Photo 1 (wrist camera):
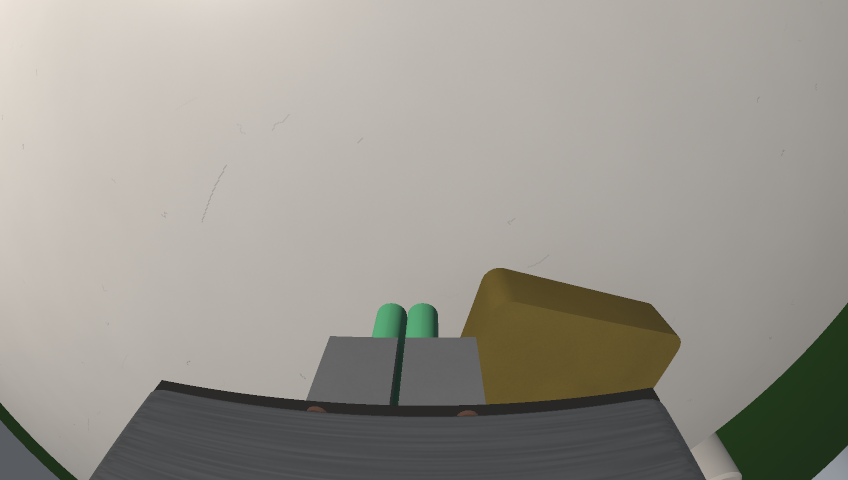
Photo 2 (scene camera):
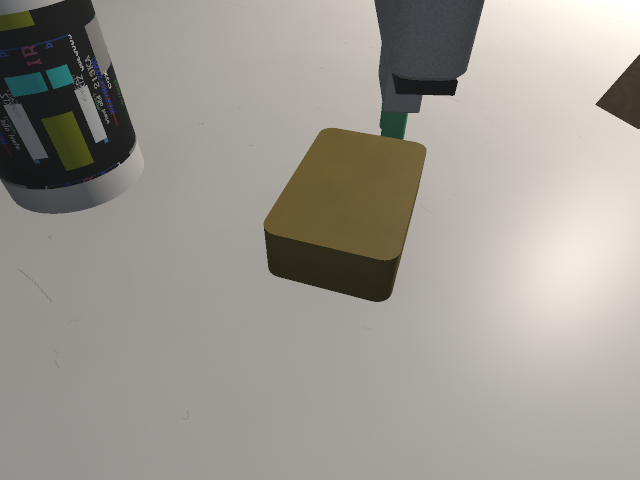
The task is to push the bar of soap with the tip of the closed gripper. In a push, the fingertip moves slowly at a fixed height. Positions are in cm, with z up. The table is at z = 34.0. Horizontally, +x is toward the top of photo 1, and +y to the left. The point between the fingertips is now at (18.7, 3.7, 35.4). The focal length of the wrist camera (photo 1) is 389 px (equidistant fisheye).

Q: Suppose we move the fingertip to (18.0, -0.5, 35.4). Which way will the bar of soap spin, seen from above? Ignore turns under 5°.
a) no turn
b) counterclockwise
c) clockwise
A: c

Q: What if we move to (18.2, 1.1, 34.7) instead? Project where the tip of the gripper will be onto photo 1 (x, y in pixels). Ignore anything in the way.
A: (477, 318)

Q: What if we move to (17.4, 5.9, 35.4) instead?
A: (350, 343)

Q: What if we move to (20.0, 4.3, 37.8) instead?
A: (383, 325)

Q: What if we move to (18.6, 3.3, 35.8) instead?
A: (418, 326)

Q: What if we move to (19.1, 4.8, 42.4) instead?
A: (341, 473)

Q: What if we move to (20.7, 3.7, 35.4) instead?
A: (406, 266)
